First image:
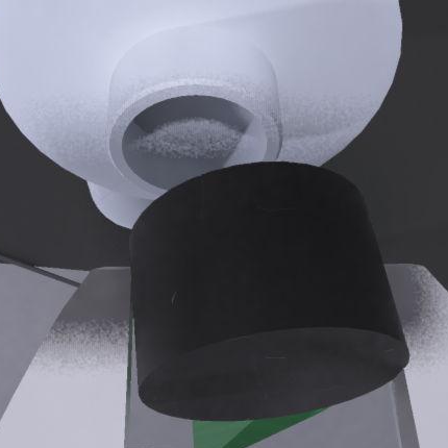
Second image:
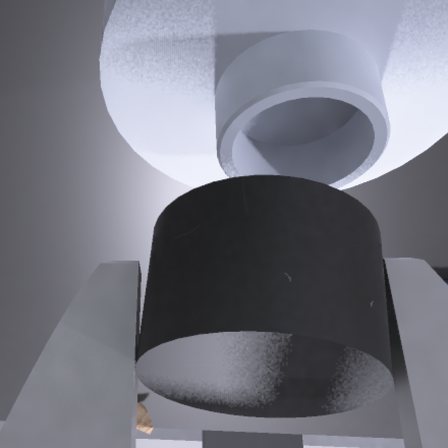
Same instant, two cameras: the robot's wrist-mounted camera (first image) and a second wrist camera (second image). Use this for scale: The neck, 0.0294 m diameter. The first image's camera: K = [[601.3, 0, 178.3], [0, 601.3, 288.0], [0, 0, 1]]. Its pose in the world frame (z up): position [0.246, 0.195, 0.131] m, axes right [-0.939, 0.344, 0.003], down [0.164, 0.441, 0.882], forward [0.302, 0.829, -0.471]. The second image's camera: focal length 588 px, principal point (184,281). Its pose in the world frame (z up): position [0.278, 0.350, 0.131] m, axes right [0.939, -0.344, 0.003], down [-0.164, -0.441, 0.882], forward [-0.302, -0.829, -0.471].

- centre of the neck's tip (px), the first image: (194,149)
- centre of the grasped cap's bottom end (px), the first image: (246,237)
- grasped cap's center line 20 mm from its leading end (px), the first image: (268,361)
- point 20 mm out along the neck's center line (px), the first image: (196,251)
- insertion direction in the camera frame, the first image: [0.00, -0.88, 0.47]
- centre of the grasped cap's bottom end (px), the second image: (263,244)
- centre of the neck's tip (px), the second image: (301,149)
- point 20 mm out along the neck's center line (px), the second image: (314,248)
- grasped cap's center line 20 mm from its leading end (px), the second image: (260,362)
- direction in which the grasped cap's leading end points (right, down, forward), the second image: [0.09, -0.88, 0.47]
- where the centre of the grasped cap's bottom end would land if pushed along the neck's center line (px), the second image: (256,154)
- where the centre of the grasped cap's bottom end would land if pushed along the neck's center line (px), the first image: (240,143)
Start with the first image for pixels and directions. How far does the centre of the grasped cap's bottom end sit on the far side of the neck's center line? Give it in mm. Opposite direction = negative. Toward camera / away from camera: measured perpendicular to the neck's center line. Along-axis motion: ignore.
-0.7
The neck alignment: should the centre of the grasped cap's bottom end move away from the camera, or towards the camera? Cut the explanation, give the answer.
away
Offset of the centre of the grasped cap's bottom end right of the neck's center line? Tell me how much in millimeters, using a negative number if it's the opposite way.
7.7
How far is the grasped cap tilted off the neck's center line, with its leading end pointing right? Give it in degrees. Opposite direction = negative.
-5.1
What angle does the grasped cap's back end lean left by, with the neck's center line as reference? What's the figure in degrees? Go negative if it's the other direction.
-5.1
